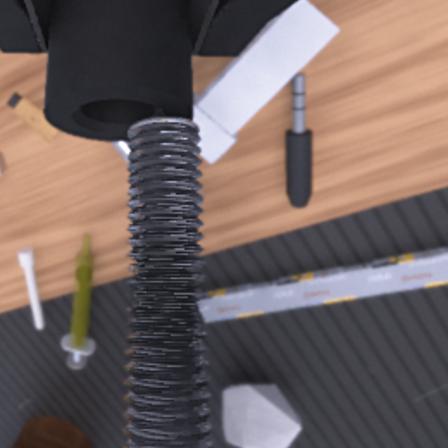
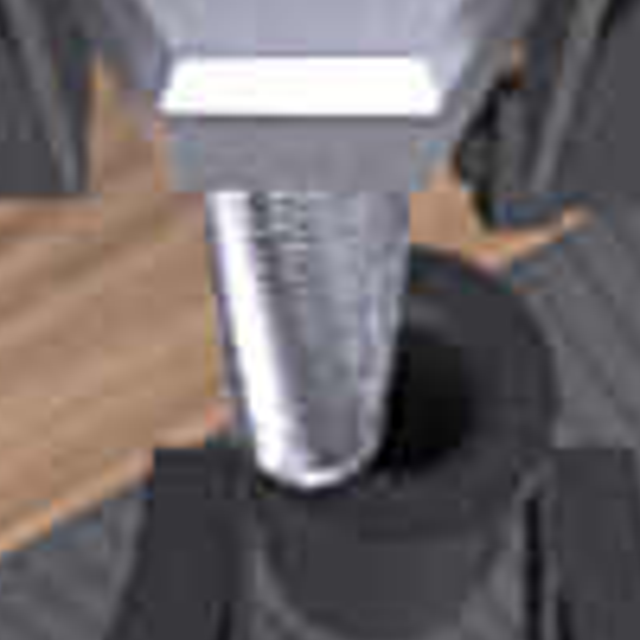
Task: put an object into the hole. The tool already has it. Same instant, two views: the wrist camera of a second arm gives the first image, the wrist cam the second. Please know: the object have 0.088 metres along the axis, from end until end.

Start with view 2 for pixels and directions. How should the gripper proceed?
Move the object 9.6 mm right and 4.5 mm farther from the camera. Then push it straight in.
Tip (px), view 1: (163, 128)
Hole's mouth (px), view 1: (118, 118)
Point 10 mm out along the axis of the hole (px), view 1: (117, 160)
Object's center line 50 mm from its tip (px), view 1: (166, 383)
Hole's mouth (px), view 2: (400, 391)
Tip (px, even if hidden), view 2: (307, 414)
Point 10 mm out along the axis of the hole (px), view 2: (405, 358)
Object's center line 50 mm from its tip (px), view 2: (305, 201)
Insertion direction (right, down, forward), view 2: [0.02, 0.20, 0.98]
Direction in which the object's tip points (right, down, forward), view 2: [0.02, 0.20, 0.98]
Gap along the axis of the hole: 3.7 mm
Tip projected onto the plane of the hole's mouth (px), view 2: (307, 425)
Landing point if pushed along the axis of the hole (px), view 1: (163, 112)
